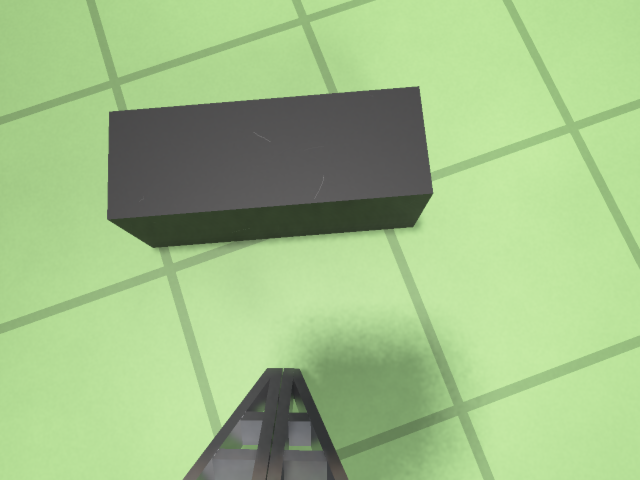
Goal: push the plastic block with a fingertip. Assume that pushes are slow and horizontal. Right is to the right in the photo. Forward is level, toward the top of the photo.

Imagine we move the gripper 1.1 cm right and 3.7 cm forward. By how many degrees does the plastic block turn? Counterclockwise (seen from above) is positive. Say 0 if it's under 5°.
16

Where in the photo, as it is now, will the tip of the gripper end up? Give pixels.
(340, 190)
